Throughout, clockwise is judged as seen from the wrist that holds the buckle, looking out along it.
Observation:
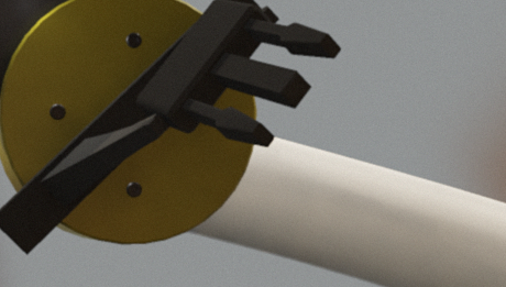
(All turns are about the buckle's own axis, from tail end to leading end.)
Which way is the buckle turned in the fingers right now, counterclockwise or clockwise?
clockwise
